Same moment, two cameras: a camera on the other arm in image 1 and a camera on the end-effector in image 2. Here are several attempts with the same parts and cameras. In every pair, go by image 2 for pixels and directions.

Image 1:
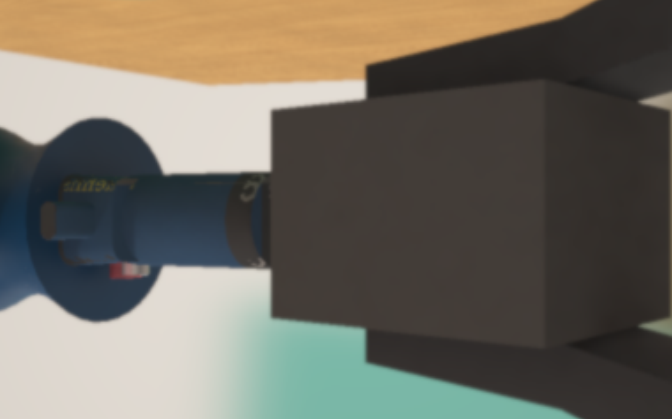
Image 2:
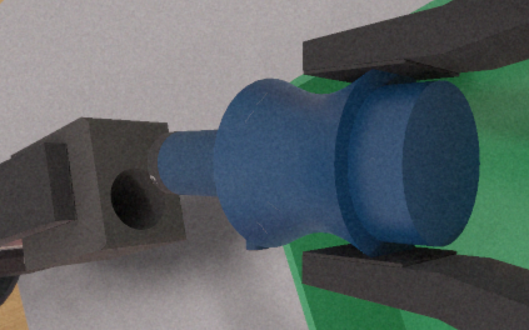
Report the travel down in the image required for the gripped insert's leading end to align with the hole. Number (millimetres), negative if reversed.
5.2
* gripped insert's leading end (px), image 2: (172, 163)
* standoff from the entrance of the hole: 14.8 mm

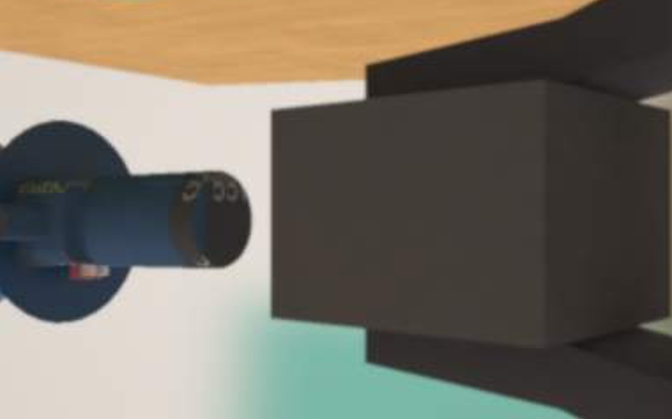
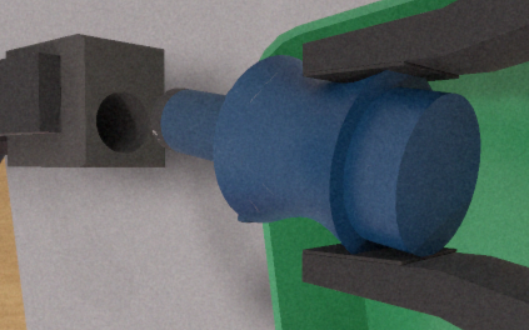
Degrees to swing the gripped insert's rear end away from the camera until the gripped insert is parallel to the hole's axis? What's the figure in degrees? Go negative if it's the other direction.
2
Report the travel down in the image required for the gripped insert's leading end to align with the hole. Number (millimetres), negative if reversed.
0.0
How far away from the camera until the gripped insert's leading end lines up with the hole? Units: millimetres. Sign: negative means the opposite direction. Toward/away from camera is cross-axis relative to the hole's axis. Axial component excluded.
-0.1
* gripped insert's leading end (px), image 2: (176, 119)
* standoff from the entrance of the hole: 20.5 mm

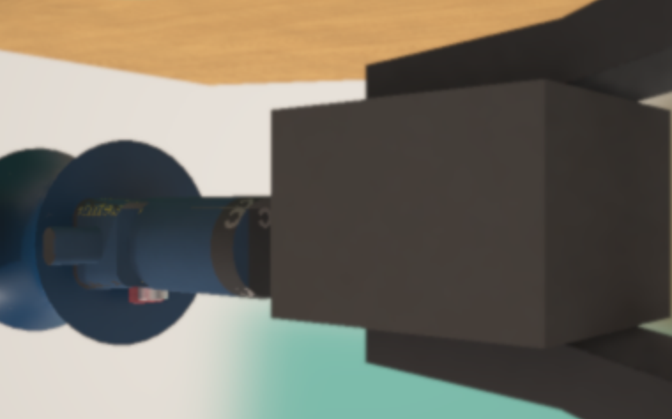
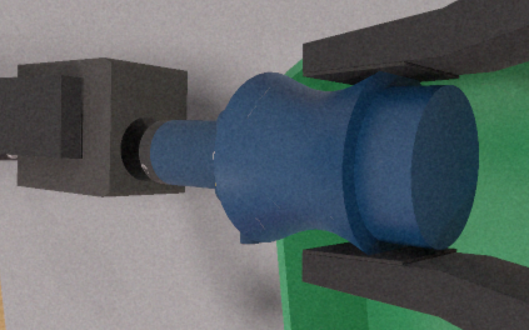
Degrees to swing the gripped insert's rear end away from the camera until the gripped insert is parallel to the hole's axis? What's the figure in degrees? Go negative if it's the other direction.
0
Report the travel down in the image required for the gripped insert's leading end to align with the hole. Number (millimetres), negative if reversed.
-0.4
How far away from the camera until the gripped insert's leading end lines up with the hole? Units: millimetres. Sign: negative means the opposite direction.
3.7
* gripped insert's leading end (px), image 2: (163, 151)
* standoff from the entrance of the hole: 10.2 mm
